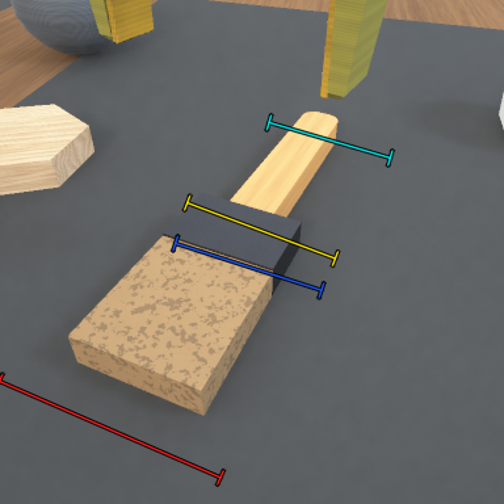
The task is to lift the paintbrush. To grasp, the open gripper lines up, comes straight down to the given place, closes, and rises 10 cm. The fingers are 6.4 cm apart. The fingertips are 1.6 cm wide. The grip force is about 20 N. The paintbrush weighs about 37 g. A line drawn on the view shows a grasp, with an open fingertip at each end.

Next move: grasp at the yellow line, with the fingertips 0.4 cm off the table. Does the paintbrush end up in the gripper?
Yes
